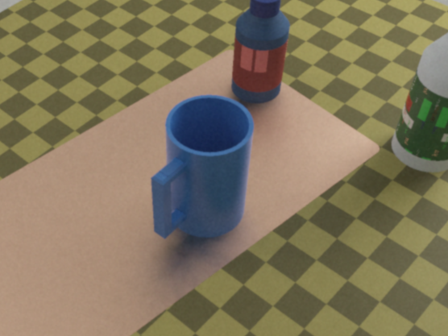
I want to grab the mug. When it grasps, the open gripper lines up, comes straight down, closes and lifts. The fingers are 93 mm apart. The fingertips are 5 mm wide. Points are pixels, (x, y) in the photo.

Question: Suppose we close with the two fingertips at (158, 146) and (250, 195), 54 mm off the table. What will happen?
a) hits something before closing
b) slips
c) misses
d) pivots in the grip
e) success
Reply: e
